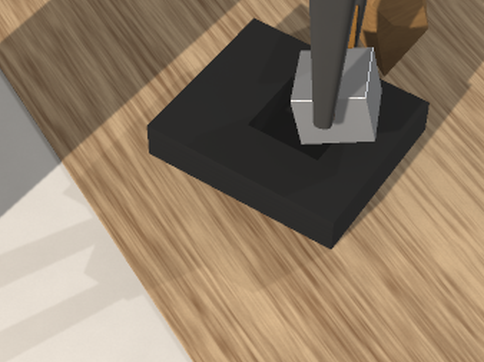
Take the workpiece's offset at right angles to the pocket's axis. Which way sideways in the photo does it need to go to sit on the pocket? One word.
left
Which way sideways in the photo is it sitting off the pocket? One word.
right
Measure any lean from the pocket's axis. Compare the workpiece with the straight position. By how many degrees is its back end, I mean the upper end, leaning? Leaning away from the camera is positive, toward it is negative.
+4°
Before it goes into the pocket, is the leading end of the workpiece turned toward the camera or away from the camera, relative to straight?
toward
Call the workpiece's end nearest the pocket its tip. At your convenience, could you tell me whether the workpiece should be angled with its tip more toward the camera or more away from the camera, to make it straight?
Away
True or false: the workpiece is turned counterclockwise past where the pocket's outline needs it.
True
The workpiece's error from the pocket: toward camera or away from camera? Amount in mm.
Toward camera, 2.5 mm.
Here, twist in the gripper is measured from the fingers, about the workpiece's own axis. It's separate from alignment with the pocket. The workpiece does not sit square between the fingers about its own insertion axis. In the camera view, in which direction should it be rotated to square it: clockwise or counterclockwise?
Clockwise
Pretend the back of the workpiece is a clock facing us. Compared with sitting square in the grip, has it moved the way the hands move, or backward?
It has moved backward, 6°.
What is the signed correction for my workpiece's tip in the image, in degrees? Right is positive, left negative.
-13°
